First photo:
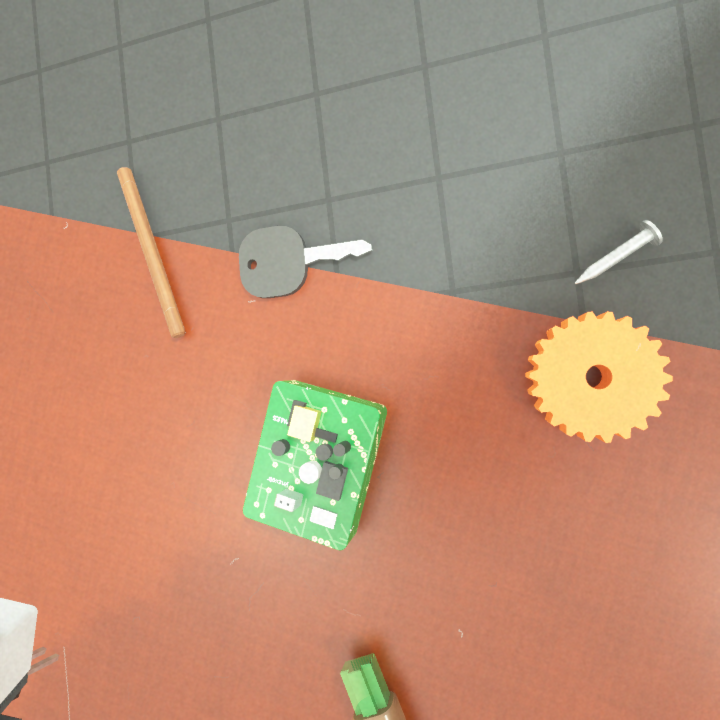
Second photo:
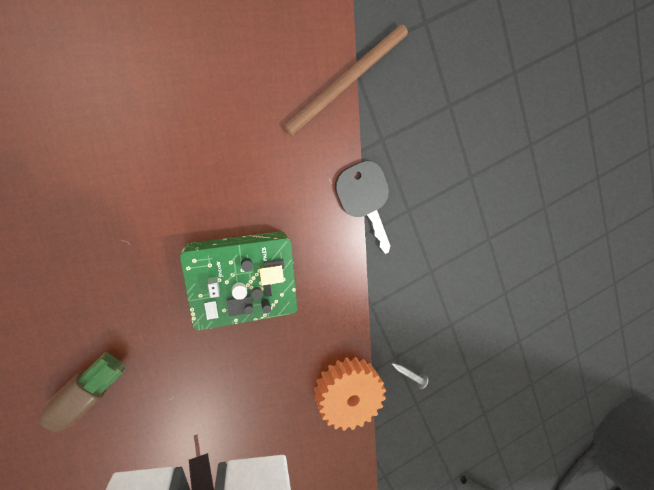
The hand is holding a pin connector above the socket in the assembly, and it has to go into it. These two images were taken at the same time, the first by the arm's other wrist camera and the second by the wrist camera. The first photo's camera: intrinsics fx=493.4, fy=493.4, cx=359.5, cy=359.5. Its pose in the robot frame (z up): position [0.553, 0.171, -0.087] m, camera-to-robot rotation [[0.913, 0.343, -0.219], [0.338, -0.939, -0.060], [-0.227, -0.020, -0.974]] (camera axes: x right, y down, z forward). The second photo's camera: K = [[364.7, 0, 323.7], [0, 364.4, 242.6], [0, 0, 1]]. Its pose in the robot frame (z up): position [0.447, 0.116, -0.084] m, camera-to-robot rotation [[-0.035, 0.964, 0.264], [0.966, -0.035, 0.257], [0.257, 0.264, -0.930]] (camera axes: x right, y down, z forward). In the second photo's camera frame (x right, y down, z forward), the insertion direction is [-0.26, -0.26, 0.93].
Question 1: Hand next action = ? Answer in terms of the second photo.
Tilt the pin connector's rear end 8.7° left and 2.8° to the far side, pivoting on its tip. Shift the pin connector 1.4 mm right and 2.7 mm to the far side. Then slide it straight in.

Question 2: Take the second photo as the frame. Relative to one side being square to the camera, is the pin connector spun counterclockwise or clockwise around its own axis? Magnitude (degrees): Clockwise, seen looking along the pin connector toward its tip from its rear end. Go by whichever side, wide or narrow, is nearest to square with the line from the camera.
Can't tell exactly from this view: probably between 14.0° clockwise and 15.0° counterclockwise. A closer look or another angle would help.
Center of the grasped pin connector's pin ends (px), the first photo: [50, 653]
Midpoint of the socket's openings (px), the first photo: [284, 503]
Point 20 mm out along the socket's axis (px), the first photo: [258, 521]
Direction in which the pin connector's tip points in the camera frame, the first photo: [0.20, 0.18, 0.96]
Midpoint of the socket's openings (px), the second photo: [213, 290]
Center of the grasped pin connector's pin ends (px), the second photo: [196, 441]
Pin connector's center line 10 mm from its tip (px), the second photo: [201, 479]
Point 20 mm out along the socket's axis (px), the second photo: [212, 310]
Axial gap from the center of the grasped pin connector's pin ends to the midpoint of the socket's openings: 88.5 mm
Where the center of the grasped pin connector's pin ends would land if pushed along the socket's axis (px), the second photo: [210, 285]
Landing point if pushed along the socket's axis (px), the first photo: [275, 503]
